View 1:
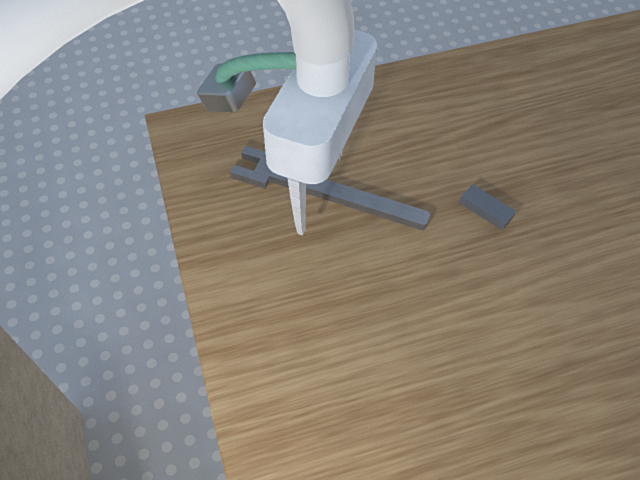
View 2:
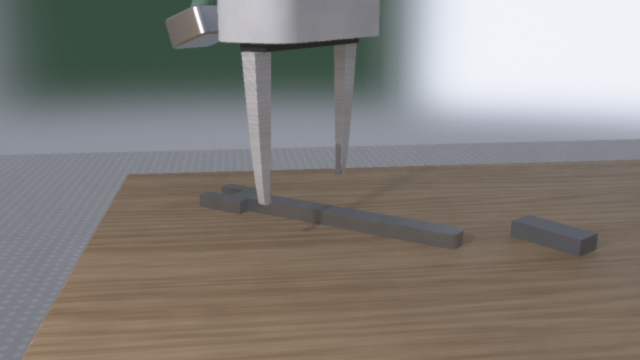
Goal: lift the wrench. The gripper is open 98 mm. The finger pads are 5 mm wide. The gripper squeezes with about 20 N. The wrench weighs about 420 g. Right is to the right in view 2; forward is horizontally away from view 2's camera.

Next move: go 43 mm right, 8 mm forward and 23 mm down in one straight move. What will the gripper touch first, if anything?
Nothing
